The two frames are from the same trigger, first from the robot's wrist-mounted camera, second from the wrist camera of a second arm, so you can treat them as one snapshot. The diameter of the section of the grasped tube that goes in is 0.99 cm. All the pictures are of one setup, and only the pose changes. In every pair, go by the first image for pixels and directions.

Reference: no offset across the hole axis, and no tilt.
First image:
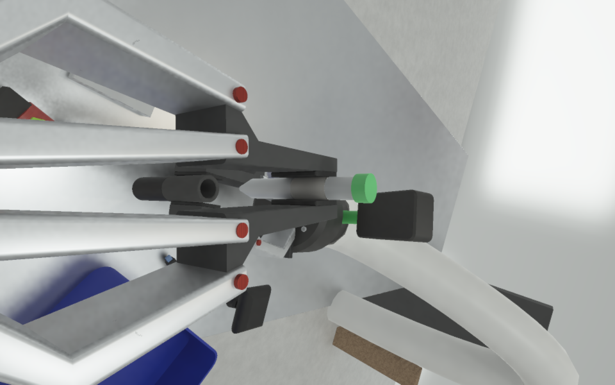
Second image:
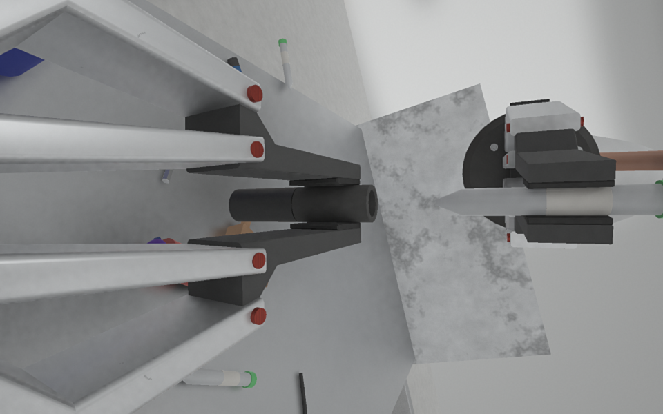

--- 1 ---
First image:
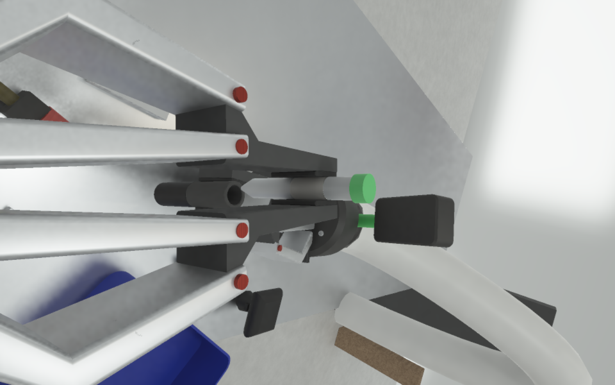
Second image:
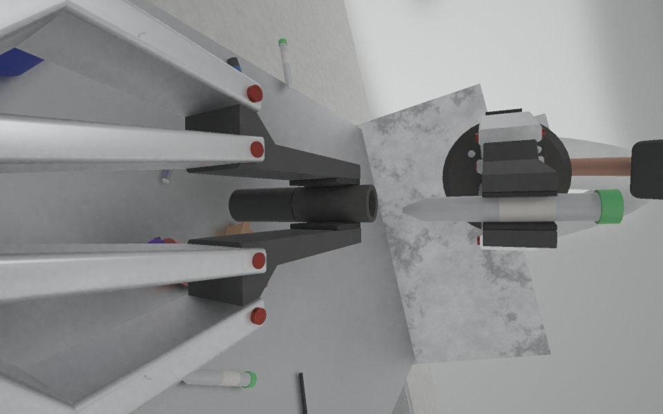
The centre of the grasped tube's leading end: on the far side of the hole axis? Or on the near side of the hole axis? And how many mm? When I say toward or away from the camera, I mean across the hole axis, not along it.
near side, 5.2 mm

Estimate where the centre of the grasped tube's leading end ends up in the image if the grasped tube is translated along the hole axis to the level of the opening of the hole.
(228, 188)

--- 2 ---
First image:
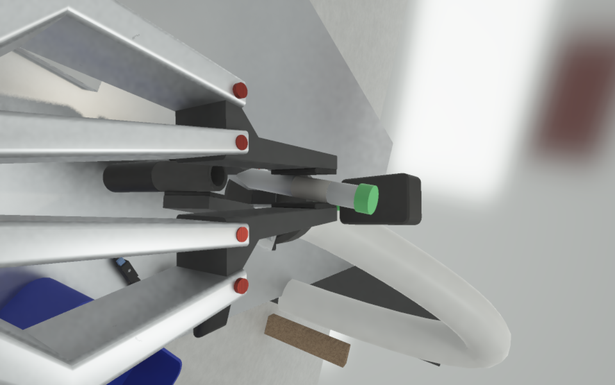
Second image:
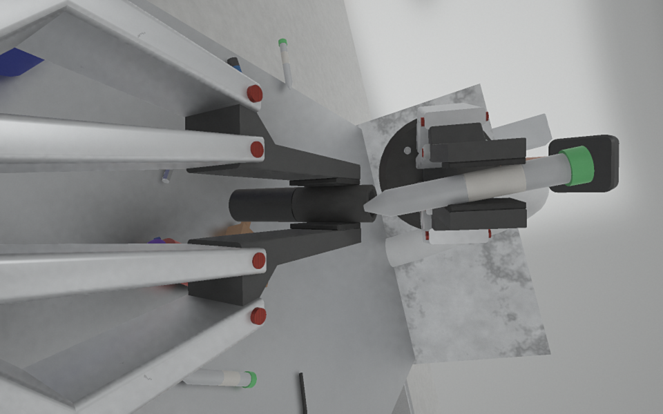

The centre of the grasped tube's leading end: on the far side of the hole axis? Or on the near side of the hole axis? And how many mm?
far side, 14.9 mm

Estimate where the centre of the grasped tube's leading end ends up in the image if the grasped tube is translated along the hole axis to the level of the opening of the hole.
(236, 175)

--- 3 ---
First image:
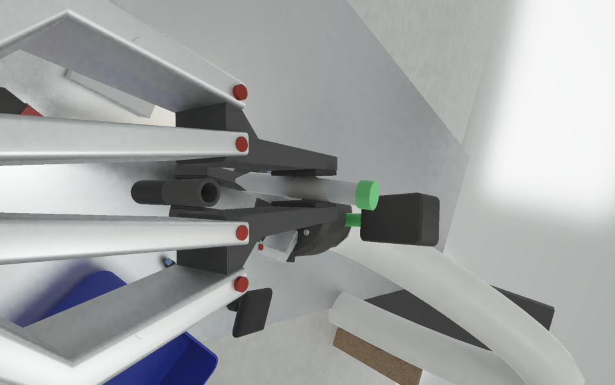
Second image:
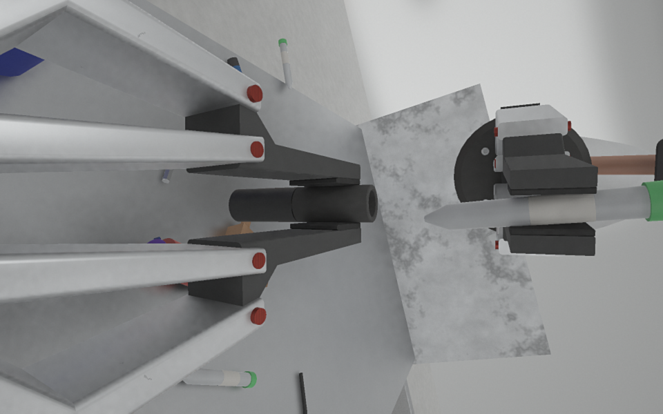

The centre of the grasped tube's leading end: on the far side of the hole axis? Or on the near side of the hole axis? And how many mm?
far side, 0.2 mm

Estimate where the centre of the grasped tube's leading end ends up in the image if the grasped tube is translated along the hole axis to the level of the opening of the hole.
(210, 181)

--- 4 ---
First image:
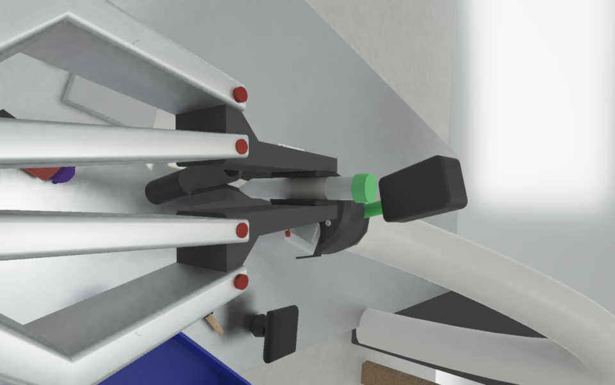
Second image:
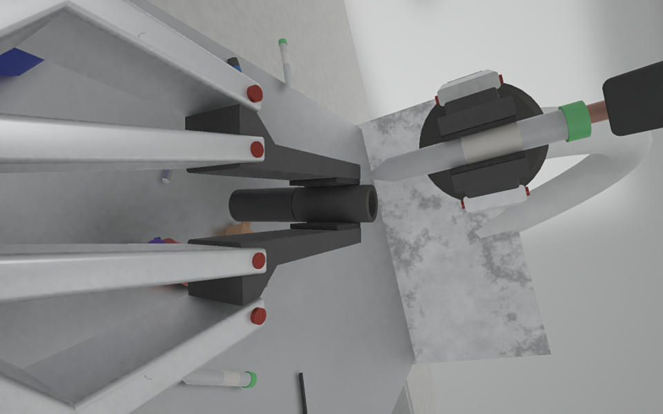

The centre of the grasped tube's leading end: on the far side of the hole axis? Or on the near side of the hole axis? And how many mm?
far side, 1.0 mm

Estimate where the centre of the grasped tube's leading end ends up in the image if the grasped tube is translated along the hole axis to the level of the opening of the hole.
(240, 188)

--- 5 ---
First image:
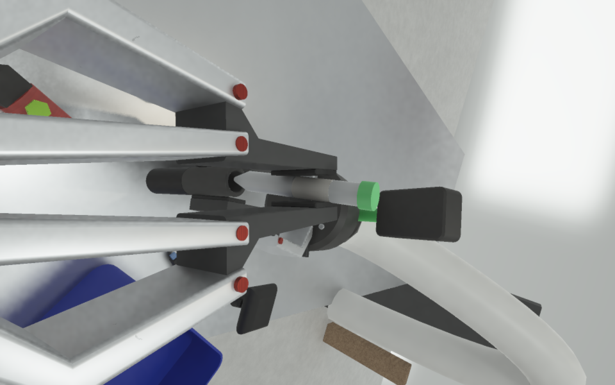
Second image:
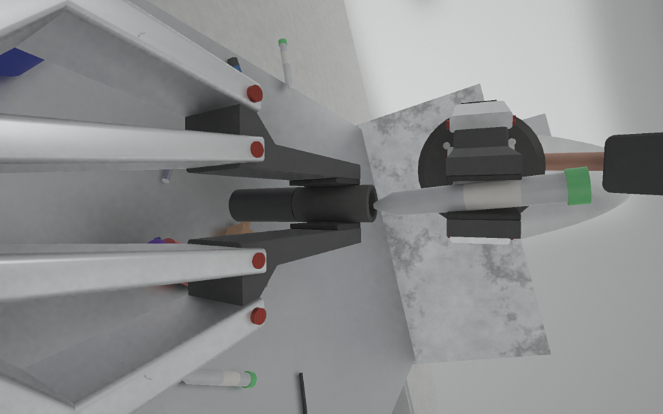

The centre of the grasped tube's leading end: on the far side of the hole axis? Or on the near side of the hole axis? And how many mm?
near side, 1.1 mm

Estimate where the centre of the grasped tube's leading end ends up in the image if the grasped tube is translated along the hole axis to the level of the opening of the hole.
(235, 179)
